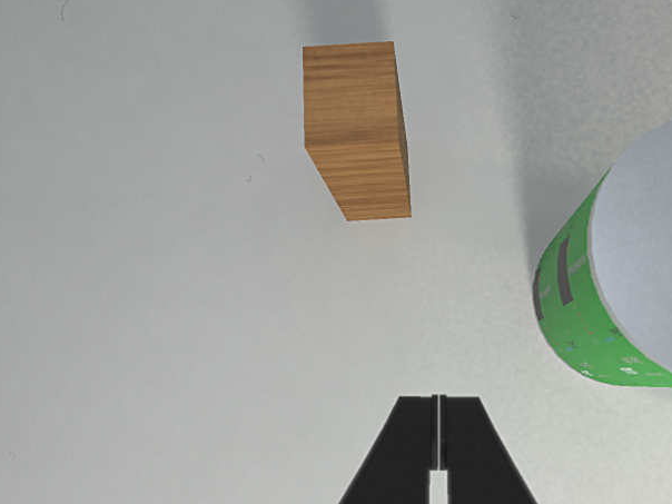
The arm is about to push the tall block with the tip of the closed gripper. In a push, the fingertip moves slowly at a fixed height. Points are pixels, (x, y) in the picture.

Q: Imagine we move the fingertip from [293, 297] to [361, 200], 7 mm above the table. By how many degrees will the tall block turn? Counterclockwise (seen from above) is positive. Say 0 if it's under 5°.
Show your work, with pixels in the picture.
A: In the picture, it goes mostly up.
The center of mass is at [366, 146]. Projected to the push's height, it's at [376, 178].
The push's line passes through the center of mass.
Pushing up, through the center of mass, slides it with almost no turn.
Answer: 0
